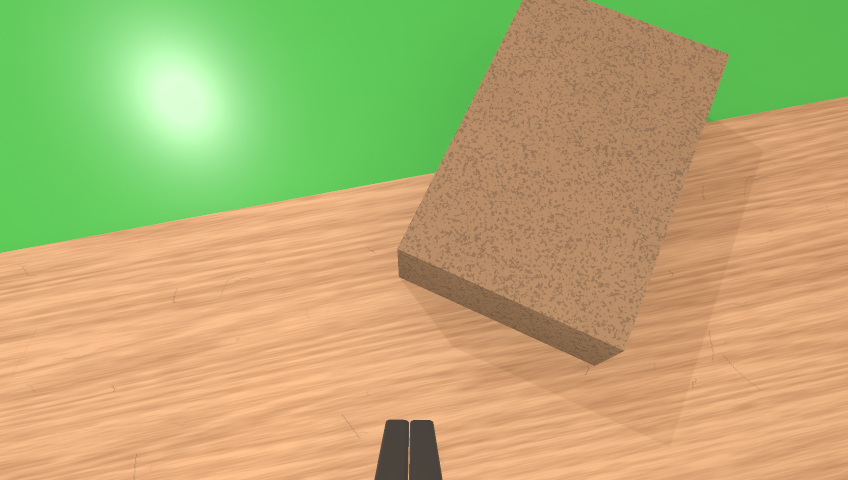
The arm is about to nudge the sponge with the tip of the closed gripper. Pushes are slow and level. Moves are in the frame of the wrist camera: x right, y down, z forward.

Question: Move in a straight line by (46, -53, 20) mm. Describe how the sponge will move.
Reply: It slides, and turns counterclockwise by about 15° (seen from above).

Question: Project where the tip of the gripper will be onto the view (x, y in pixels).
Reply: (578, 241)

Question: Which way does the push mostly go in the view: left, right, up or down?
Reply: up
